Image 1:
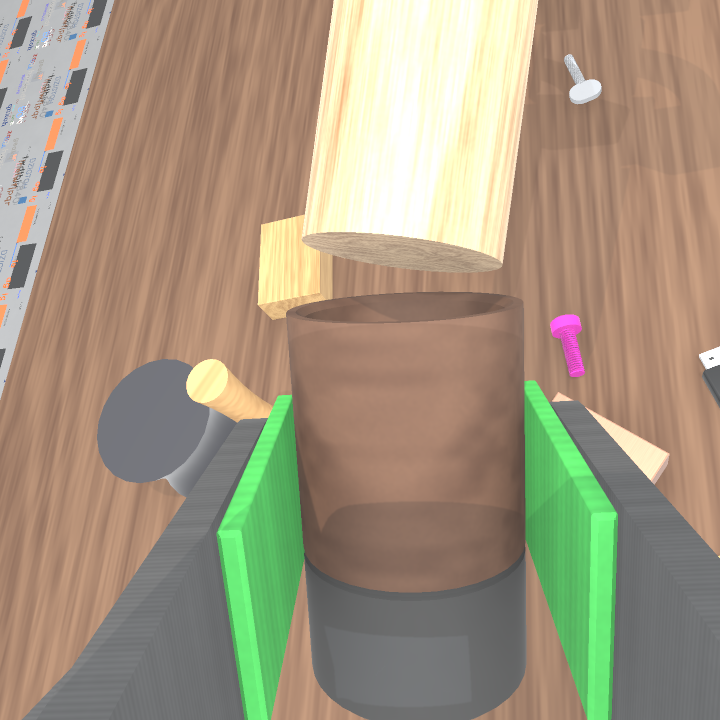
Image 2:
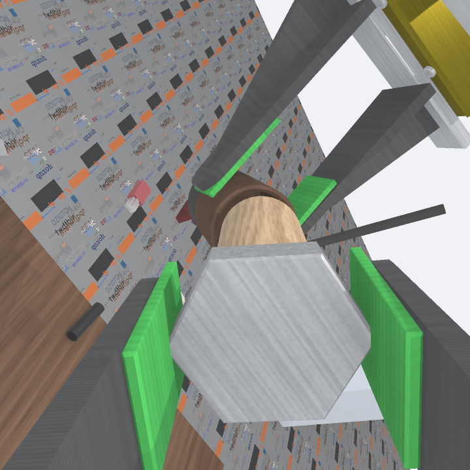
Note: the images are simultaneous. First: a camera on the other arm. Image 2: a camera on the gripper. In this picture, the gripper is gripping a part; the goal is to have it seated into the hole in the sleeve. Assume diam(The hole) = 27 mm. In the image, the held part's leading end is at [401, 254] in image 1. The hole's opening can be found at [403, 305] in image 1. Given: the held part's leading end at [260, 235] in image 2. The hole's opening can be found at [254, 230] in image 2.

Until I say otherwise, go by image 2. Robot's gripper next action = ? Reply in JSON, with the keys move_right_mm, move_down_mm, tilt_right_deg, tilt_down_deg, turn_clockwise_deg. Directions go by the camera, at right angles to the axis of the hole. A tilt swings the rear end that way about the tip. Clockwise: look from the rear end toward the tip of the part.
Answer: {"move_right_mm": 0.0, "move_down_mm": 0.0, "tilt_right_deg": 16, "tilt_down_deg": -1, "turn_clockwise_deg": 0}
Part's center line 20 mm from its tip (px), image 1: [421, 104]
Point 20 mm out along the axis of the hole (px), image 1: [397, 150]
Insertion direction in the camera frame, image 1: [0.05, 0.98, 0.20]
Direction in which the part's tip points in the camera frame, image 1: [-0.13, 0.99, 0.00]
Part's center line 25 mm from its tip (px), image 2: [262, 261]
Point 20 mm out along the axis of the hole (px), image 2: [273, 246]
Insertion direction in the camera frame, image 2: [-0.24, -0.26, 0.94]
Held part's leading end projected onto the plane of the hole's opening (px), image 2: [255, 230]
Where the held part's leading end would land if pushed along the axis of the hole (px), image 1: [403, 305]
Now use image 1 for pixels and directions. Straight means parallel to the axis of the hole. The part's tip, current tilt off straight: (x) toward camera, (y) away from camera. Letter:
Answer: x
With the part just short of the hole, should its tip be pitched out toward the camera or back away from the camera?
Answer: Back away from the camera
